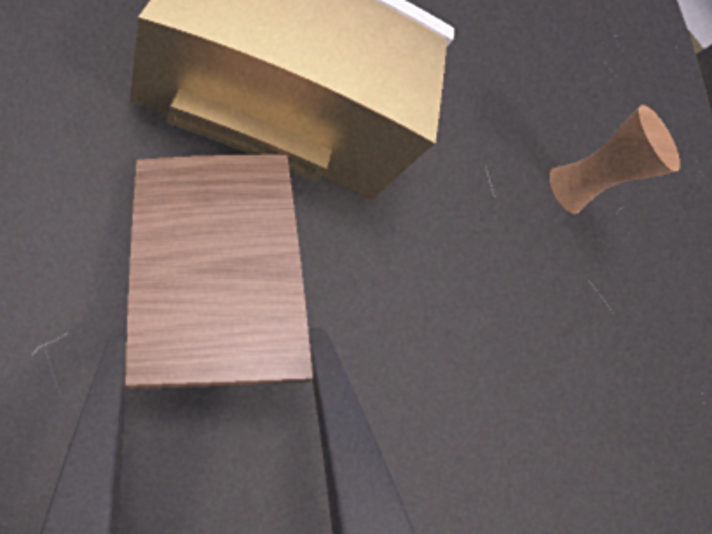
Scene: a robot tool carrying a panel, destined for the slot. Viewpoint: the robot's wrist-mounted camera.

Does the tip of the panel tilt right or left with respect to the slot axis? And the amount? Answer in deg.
18° left
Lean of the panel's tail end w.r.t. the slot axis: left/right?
right
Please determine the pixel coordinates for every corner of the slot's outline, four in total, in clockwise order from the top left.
[176, 113], [316, 169], [312, 175], [175, 120]
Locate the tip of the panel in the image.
[212, 159]
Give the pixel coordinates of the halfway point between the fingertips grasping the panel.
[217, 334]
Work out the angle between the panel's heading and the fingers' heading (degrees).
17
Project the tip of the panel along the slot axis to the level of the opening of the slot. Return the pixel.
[220, 139]
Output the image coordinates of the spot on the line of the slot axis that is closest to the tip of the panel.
[238, 162]
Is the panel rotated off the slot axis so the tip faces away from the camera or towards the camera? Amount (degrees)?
10° away
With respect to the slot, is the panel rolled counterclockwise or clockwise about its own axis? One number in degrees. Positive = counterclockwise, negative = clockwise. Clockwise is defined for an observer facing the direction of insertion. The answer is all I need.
+14
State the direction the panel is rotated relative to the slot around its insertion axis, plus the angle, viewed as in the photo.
counterclockwise, 14°
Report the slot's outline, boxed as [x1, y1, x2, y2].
[175, 113, 316, 175]
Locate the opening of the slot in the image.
[246, 143]
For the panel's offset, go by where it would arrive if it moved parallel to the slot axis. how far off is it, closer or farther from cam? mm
farther, 4 mm
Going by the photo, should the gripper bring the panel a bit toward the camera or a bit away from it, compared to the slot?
A bit toward the camera, 4 mm.
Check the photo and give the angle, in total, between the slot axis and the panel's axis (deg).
21
